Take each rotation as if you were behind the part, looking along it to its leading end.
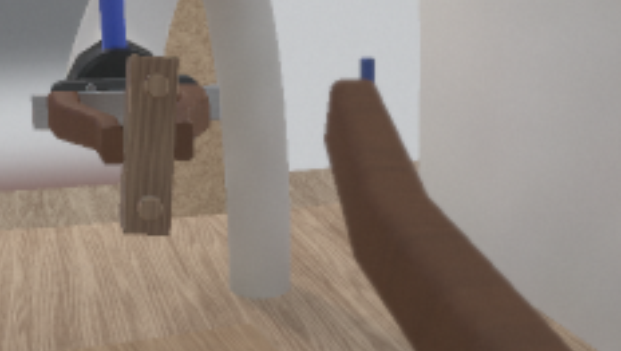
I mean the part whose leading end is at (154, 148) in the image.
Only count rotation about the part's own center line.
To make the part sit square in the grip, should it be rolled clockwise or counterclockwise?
clockwise
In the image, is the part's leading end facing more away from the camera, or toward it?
toward
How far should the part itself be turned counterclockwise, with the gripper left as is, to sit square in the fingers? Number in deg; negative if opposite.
-6
